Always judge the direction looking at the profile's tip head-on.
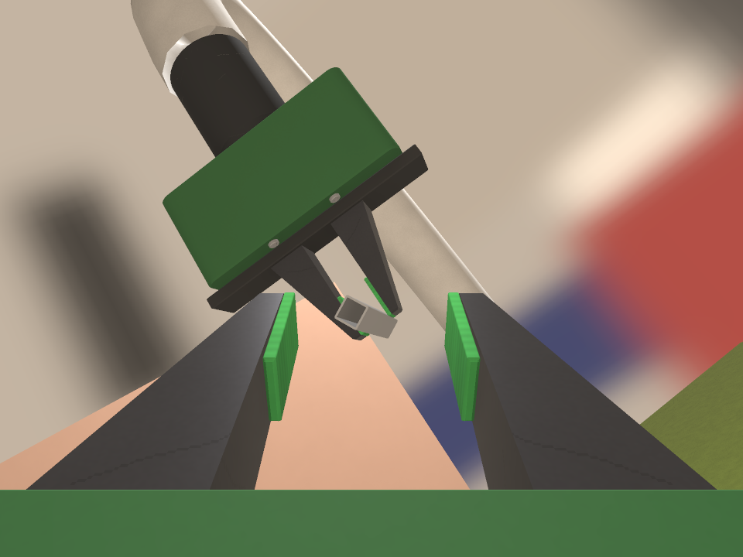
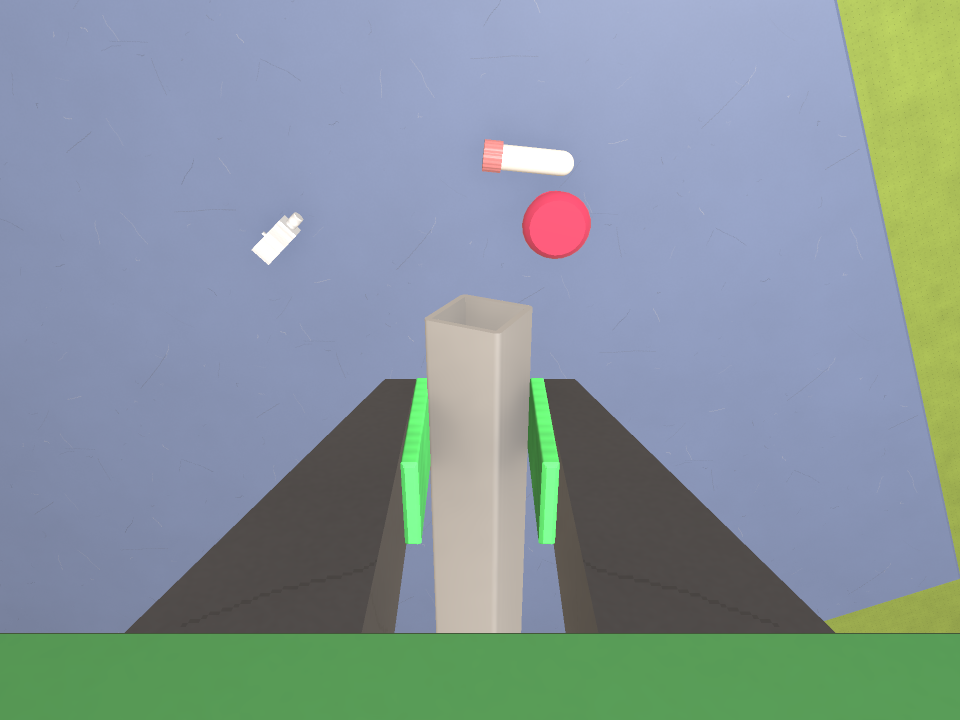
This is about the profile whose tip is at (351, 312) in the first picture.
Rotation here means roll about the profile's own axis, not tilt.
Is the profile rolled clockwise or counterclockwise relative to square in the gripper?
counterclockwise

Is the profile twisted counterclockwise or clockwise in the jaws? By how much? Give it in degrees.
26.9° counterclockwise
